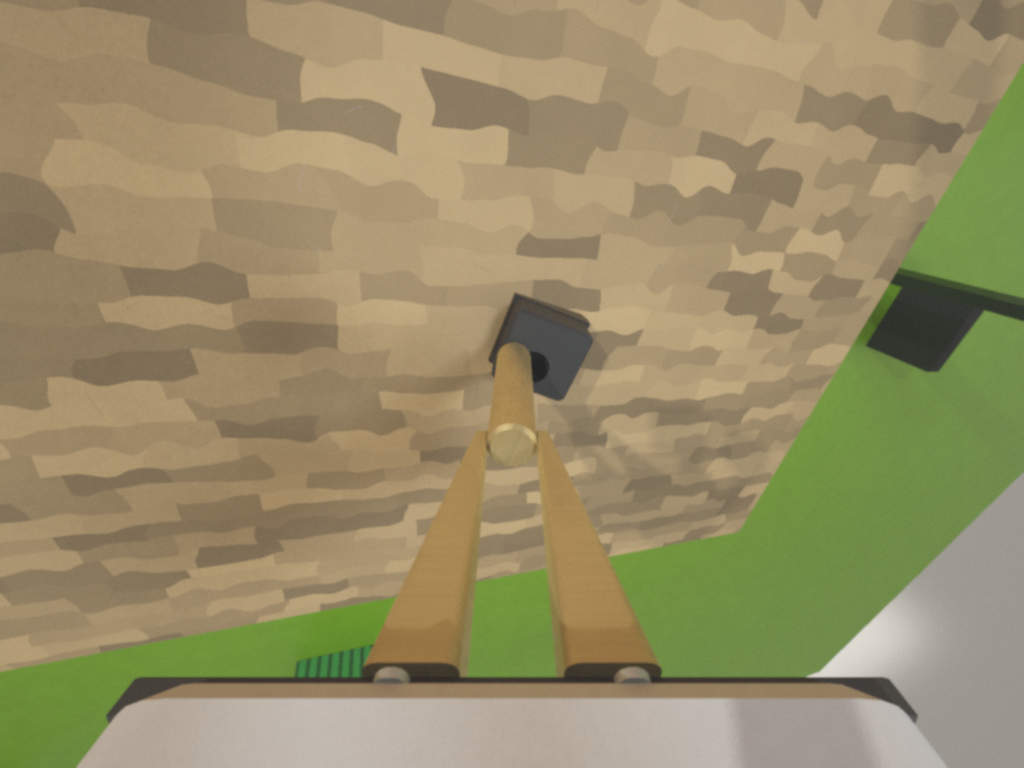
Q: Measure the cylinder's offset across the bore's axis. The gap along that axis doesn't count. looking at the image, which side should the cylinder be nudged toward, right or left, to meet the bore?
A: right
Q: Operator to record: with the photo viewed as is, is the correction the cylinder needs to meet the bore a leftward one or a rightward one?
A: Rightward
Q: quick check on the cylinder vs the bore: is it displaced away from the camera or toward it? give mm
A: toward the camera, 6.8 mm
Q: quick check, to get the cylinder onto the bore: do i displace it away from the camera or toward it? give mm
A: away from the camera, 6.8 mm
